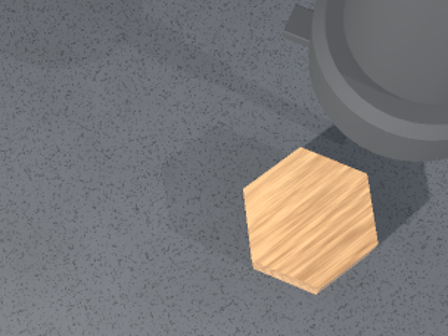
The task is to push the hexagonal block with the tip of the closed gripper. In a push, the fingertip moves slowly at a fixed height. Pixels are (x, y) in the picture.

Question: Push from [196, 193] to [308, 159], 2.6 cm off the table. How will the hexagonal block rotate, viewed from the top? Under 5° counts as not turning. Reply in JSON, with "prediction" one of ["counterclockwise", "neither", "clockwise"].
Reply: {"prediction": "clockwise"}

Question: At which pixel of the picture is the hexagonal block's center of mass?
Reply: [308, 222]

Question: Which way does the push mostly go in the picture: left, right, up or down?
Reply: right
